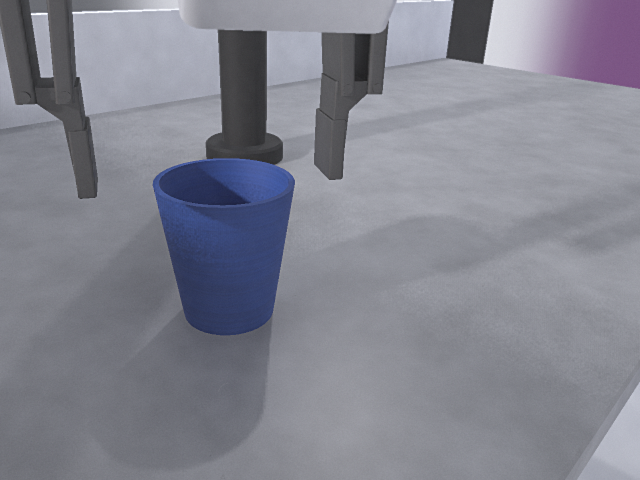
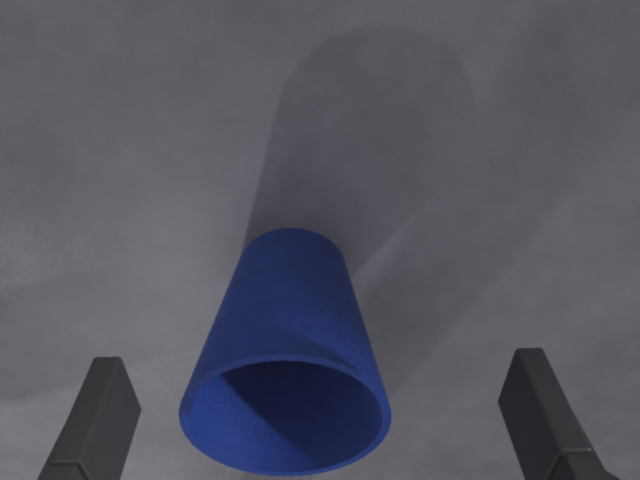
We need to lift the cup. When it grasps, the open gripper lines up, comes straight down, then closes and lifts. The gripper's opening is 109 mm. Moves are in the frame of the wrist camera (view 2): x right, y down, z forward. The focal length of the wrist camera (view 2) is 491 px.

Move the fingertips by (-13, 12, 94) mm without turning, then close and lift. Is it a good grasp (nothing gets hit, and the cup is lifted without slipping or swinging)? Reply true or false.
true

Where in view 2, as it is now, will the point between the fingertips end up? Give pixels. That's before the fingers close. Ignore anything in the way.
(293, 349)
